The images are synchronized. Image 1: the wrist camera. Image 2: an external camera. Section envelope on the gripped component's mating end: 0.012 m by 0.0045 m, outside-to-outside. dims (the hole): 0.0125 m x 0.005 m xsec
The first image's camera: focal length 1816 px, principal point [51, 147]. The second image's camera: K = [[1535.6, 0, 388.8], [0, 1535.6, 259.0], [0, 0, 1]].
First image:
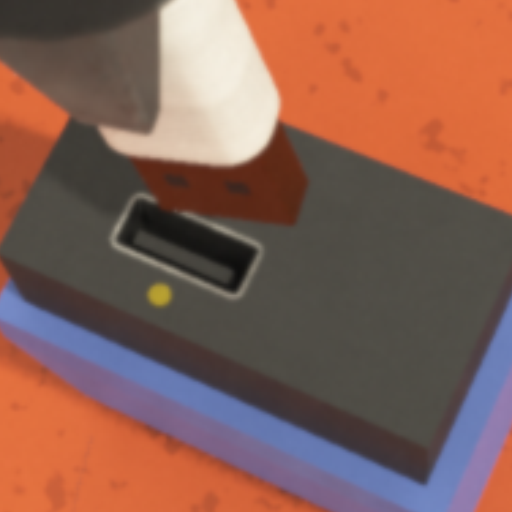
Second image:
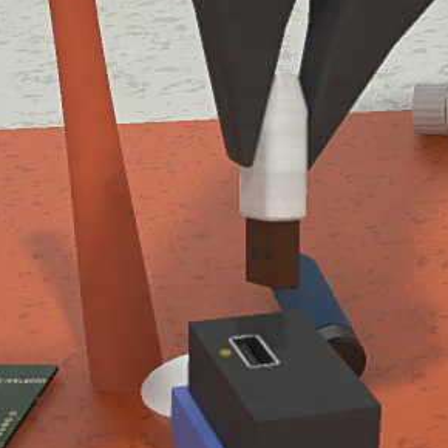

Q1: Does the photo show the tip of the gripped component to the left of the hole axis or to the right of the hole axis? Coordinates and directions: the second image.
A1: Right
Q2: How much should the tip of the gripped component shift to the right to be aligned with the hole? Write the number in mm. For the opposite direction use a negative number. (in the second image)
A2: -3
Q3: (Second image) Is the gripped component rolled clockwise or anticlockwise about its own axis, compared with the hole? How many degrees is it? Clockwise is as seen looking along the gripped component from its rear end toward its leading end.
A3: Anticlockwise, 11°
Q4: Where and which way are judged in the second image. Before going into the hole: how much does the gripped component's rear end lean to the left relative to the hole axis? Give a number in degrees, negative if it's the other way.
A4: 1
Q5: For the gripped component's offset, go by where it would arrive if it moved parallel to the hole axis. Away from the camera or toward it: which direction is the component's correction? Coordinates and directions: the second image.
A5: Away from the camera.
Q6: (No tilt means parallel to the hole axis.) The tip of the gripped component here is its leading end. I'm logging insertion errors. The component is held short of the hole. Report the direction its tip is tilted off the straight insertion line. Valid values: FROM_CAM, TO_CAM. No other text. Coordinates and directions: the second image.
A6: TO_CAM
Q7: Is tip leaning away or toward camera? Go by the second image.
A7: toward
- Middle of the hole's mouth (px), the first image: [186, 245]
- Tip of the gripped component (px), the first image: [234, 195]
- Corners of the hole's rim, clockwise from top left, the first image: [137, 195], [260, 248], [236, 296], [112, 242]
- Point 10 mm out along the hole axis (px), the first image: [173, 205]
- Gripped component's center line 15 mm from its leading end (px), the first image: [180, 97]
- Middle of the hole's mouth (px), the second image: [253, 351]
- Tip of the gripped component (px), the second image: [272, 284]
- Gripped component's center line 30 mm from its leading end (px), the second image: [273, 114]
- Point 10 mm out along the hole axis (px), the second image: [254, 300]
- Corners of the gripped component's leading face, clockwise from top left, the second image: [244, 281], [266, 280], [300, 288], [277, 290]
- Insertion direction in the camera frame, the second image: [-0.05, 0.93, 0.36]
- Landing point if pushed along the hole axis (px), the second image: [269, 362]
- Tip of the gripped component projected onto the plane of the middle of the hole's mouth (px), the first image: [248, 257]
